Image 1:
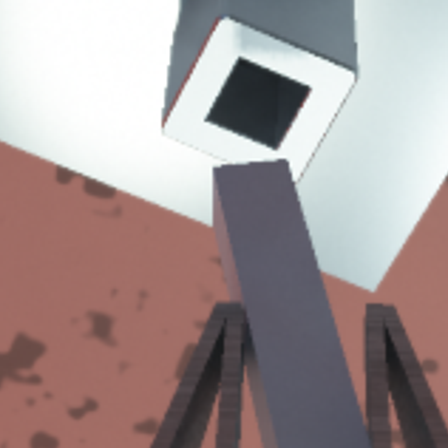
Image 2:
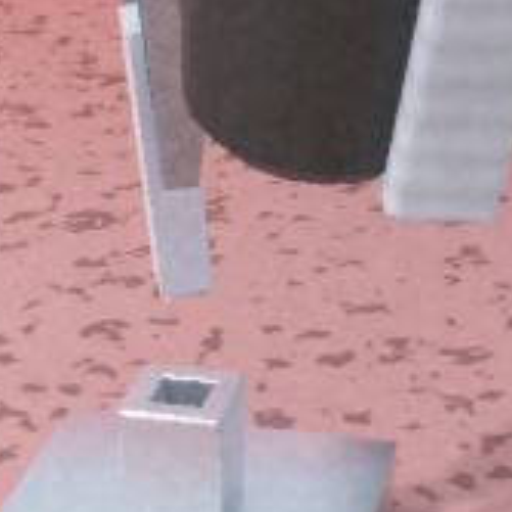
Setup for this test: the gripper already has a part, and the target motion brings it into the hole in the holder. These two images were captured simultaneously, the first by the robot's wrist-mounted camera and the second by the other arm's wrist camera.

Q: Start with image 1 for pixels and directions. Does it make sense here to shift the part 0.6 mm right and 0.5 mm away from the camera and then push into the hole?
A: Not yet. Swing the part's rear end 11° left and 7° towards the camera, pivoting on its tip. Roll it 26° clockwise, as seen from its rear end. Then make that move, and slide it straight in.
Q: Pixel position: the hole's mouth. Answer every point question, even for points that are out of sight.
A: (258, 104)
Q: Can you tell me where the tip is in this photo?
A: (249, 190)
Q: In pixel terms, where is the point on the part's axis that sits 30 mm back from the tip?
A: (304, 406)
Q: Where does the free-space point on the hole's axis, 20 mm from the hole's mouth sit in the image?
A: (254, 203)
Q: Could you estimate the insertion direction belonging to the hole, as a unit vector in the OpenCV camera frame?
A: [0.01, -0.45, 0.89]
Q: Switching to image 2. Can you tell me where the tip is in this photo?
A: (183, 280)
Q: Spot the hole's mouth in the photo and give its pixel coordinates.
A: (182, 391)
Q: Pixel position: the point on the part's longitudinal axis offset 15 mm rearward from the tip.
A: (172, 192)
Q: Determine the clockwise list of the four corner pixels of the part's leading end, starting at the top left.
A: (154, 271), (202, 260), (212, 289), (163, 300)
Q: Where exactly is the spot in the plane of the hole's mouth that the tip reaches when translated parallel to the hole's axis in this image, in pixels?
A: (185, 389)
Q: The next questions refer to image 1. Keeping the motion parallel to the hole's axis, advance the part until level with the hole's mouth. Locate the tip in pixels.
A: (253, 99)
